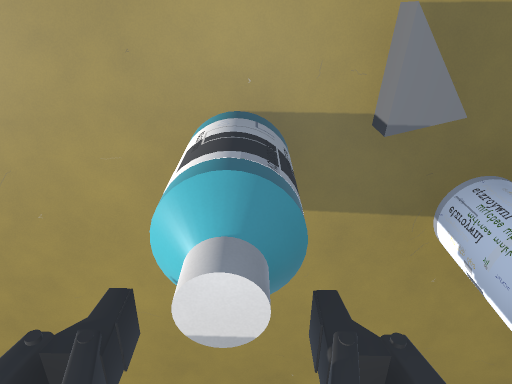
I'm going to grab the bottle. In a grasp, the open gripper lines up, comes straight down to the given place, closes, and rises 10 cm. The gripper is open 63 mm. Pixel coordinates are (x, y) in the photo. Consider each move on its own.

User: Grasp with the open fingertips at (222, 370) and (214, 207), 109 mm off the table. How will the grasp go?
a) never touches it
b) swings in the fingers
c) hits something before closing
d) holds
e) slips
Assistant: d

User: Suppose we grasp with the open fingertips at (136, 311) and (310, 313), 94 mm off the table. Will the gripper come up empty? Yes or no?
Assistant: Yes

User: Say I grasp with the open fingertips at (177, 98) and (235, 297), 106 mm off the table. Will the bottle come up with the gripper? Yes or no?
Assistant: No

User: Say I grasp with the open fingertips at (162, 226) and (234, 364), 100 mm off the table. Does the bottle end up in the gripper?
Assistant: Yes.

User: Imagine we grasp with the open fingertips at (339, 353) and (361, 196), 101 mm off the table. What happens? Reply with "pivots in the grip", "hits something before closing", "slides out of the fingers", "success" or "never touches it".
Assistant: never touches it

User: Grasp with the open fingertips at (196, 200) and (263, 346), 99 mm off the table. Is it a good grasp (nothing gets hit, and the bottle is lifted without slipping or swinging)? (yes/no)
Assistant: yes
